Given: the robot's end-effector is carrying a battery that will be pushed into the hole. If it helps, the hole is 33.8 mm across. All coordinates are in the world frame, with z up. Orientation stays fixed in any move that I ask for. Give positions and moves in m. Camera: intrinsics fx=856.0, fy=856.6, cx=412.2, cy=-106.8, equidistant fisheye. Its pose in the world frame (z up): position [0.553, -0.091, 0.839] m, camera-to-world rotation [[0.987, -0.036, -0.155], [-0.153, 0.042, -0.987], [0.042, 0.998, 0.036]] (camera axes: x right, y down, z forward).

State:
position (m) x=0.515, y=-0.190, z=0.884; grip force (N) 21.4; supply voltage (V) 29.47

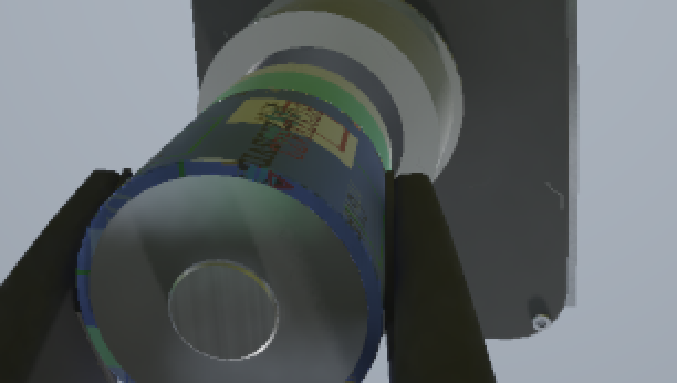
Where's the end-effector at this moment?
x=0.515, y=-0.190, z=0.884
